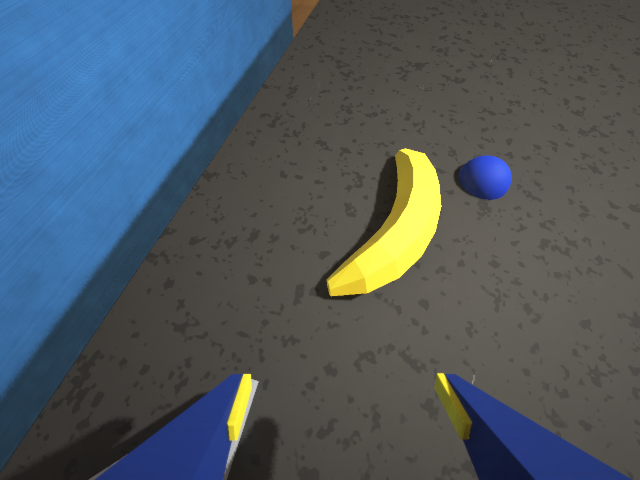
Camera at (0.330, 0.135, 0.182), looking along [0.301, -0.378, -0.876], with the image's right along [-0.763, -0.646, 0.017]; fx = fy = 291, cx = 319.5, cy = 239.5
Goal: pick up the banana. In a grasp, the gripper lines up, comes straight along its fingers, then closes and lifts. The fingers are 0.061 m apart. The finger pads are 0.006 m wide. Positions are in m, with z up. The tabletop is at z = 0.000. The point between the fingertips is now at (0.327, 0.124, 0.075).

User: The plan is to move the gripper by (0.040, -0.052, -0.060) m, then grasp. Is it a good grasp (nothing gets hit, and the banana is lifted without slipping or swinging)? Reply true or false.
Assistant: false
